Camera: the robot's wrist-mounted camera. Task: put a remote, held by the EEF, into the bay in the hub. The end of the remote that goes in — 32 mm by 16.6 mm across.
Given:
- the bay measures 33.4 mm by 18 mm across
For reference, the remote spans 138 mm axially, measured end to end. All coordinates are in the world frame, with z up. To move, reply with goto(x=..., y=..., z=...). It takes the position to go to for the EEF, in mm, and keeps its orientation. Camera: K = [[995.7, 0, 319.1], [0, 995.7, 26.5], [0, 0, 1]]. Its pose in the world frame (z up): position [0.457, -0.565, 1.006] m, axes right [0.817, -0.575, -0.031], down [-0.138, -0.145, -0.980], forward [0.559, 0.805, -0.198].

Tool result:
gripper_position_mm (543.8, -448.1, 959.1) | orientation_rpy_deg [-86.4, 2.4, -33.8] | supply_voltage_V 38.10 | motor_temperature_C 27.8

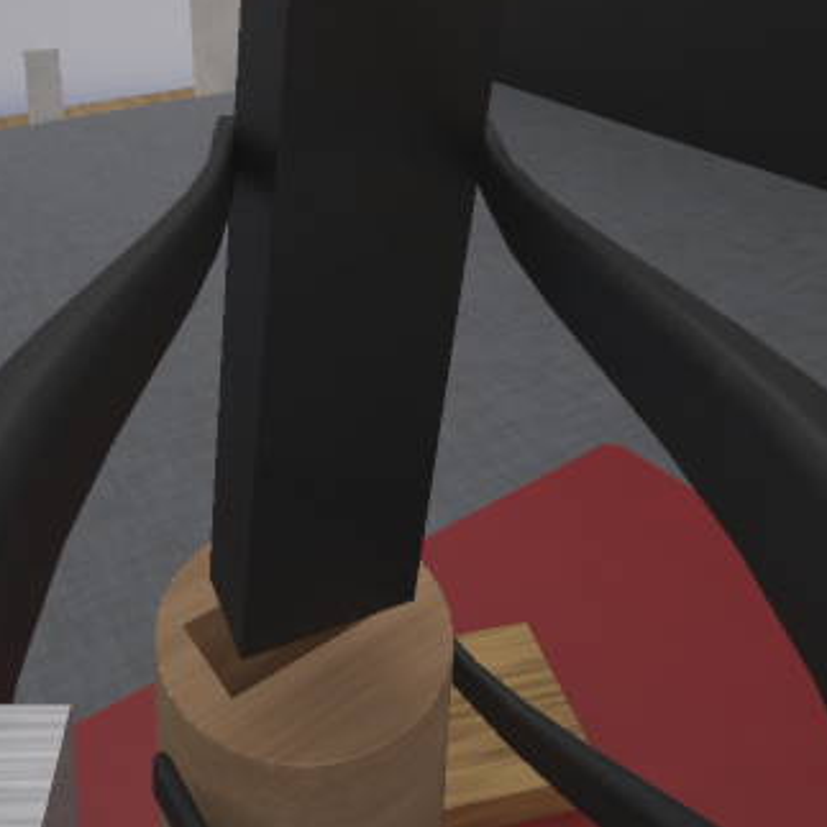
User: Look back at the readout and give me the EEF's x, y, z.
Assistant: (543.8, -448.1, 959.1)

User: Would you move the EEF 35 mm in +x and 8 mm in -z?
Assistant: goto(x=578.8, y=-448.1, z=951.1)
